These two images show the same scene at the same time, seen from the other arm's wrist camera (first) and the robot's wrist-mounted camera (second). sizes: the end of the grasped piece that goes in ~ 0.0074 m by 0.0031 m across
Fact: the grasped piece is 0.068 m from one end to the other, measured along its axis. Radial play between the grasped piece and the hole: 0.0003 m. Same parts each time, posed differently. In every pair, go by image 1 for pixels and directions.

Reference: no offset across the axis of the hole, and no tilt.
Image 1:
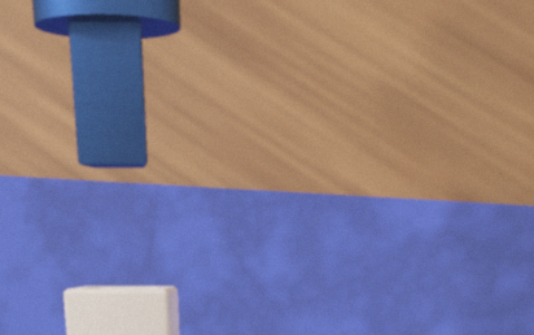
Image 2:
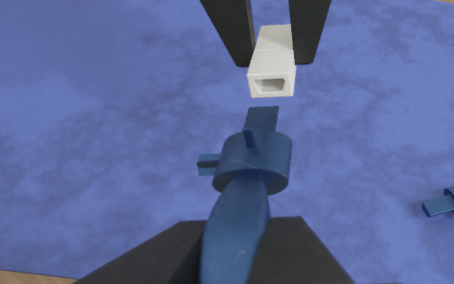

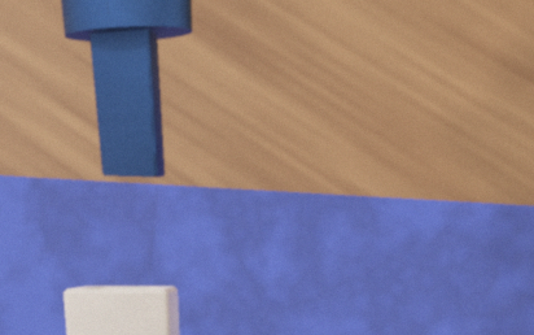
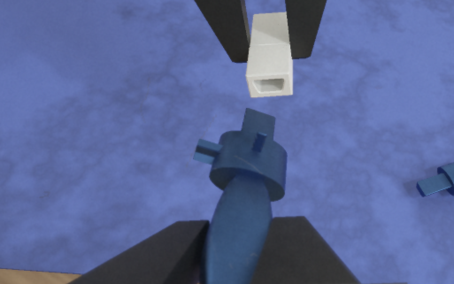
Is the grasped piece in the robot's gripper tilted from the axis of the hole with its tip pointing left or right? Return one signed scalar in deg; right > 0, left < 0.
+1.4
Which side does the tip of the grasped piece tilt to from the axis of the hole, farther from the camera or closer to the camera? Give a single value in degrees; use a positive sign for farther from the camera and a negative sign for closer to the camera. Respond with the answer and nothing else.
+8.4
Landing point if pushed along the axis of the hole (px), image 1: (142, 287)

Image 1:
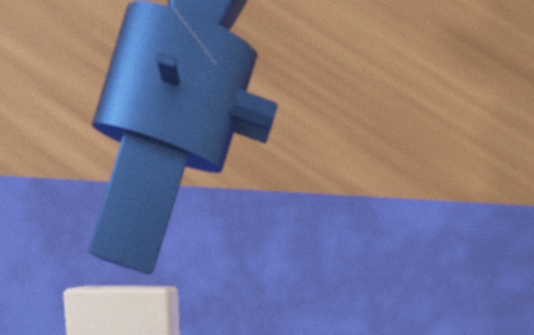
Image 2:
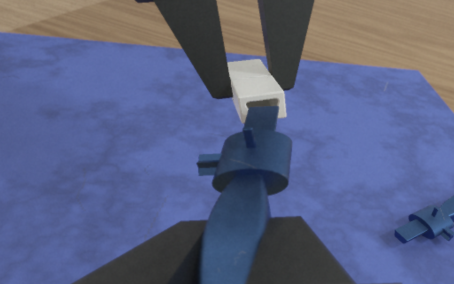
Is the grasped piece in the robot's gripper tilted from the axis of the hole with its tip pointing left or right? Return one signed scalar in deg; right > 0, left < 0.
-19.7
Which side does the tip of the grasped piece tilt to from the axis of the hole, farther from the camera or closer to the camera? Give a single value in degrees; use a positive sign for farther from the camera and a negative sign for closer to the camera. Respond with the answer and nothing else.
-5.9
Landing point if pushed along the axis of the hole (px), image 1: (123, 287)

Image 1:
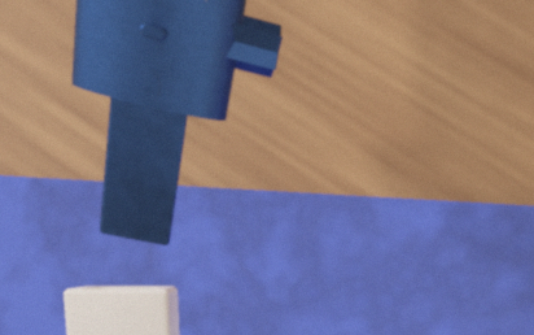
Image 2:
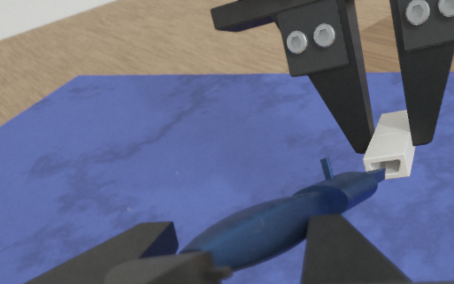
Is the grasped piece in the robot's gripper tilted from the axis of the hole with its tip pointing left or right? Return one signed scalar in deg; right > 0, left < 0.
-8.8
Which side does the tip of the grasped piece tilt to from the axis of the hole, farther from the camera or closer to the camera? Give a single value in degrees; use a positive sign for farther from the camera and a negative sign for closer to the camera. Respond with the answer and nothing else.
+19.6
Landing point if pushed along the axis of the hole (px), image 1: (138, 288)

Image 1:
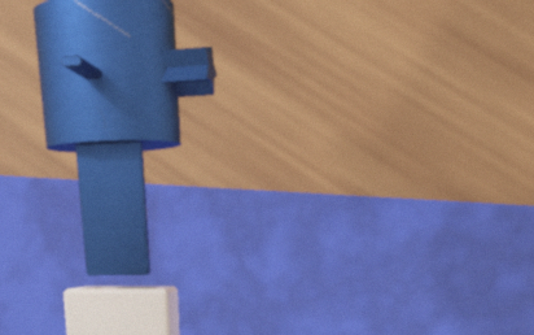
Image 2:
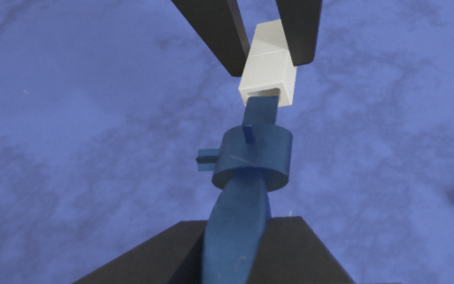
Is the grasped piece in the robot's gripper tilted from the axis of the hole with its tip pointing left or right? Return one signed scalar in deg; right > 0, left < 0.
+0.9
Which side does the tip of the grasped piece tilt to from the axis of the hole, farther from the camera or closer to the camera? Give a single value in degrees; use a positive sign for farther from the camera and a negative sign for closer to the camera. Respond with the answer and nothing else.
-0.3
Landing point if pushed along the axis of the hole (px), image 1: (123, 287)

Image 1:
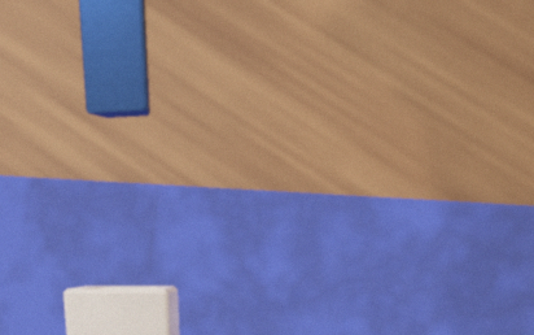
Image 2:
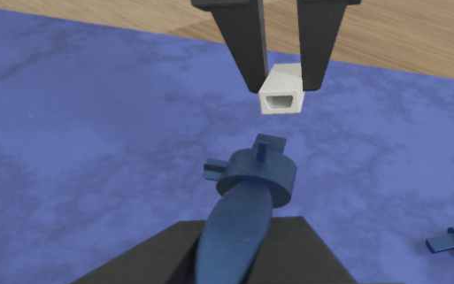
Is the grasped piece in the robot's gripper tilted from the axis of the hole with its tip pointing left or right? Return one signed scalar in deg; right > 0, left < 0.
0.0
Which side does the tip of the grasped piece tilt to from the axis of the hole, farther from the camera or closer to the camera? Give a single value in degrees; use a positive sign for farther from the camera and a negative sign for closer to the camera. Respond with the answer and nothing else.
0.0
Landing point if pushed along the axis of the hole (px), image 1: (131, 286)
